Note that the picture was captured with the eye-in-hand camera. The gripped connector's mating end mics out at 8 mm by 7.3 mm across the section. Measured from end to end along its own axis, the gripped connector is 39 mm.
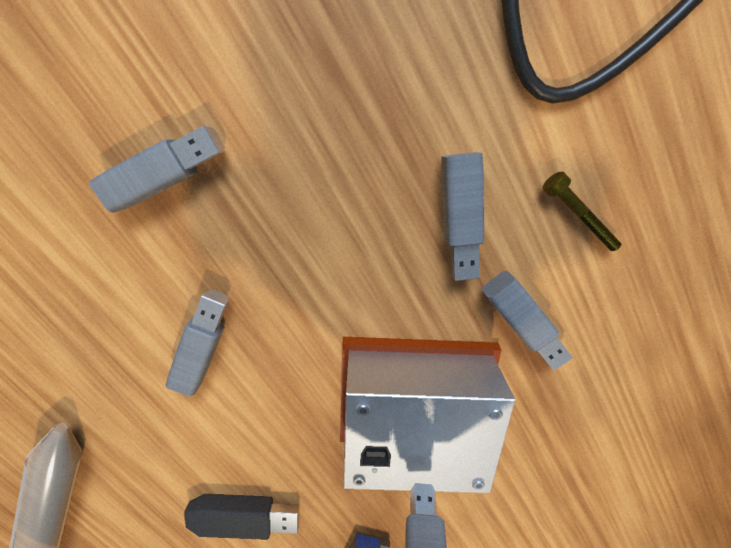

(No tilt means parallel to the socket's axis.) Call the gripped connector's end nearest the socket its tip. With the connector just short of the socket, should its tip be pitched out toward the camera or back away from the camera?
Out toward the camera
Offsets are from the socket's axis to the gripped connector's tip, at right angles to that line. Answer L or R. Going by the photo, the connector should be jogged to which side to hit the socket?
L
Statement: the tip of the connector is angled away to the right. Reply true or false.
true
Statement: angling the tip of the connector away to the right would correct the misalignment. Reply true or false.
false
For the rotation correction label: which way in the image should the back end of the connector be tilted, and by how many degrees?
Right, 5.4°
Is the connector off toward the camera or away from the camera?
away from the camera
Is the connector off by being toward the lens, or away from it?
Away from the lens, 9 mm.
